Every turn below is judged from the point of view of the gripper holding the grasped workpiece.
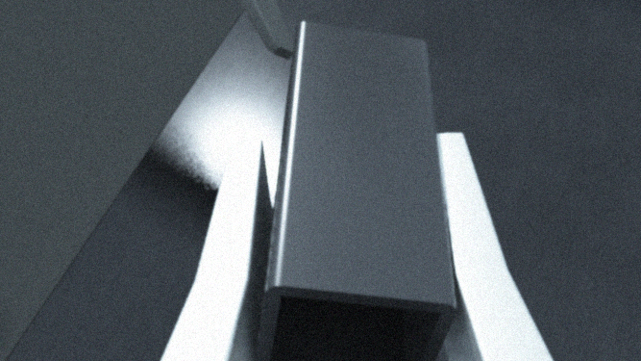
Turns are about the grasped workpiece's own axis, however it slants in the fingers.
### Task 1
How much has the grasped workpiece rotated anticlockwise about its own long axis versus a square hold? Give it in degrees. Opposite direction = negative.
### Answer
-11

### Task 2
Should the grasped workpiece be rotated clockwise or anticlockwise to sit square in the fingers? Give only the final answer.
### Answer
Anticlockwise
